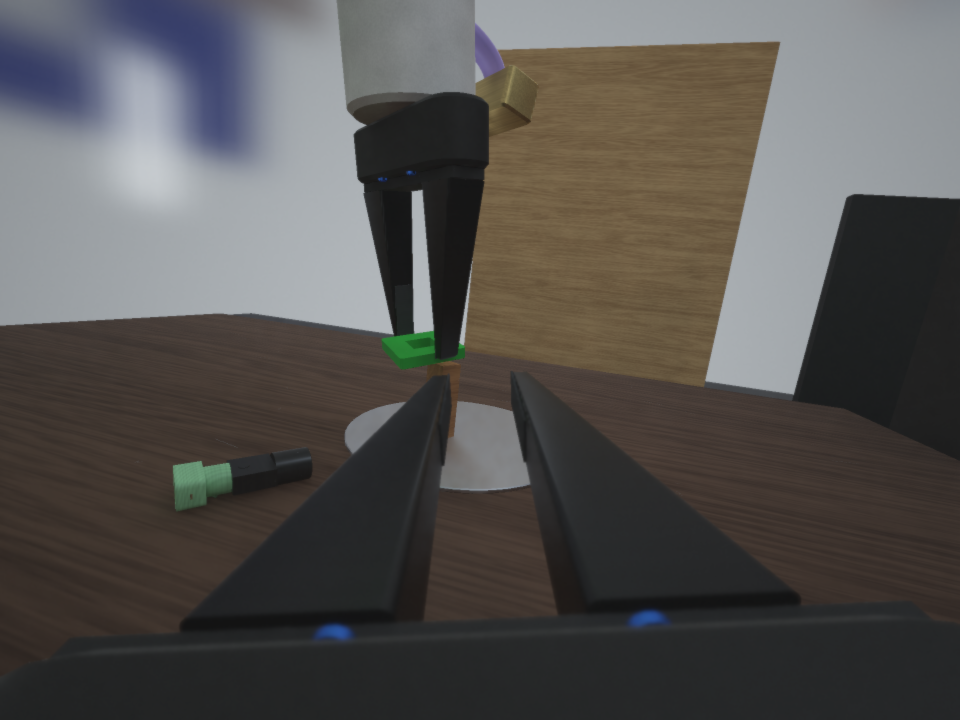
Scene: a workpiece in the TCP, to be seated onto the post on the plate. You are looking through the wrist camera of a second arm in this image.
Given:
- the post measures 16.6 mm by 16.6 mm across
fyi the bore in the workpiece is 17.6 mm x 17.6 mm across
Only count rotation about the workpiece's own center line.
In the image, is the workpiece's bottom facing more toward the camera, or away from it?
away
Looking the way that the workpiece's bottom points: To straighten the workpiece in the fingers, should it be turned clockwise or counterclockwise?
counterclockwise
